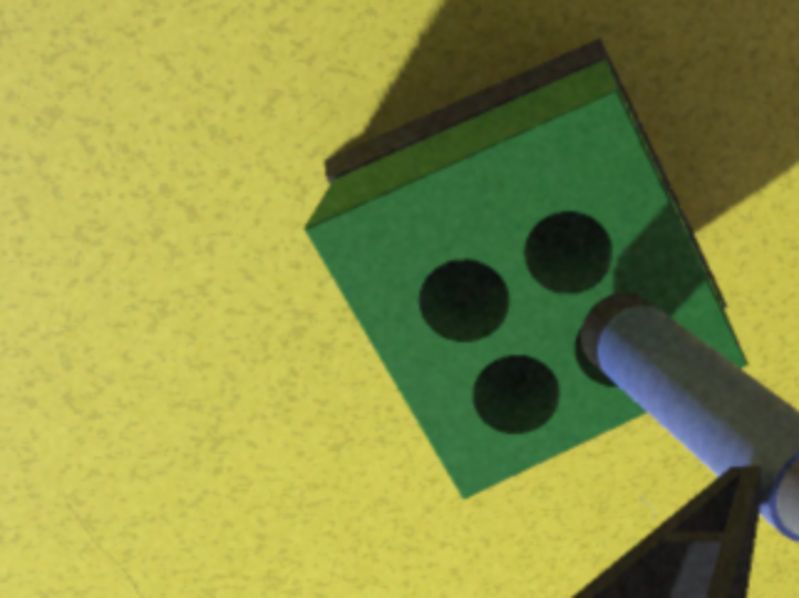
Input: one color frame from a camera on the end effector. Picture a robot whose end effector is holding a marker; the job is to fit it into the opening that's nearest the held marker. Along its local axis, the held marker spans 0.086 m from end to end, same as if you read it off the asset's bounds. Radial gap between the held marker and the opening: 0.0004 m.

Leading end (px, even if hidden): (618, 329)
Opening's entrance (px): (617, 347)
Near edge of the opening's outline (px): (610, 307)
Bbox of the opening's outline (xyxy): [574, 307, 660, 387]
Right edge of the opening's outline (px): (659, 339)
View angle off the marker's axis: 26.2°
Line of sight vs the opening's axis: 19.5°
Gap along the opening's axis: 3.1 mm
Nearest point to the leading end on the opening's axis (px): (618, 354)
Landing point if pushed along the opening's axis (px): (616, 323)
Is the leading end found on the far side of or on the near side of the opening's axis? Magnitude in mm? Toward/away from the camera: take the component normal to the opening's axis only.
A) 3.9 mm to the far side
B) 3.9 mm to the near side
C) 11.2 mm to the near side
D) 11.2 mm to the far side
B
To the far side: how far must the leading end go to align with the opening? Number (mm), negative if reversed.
3.9
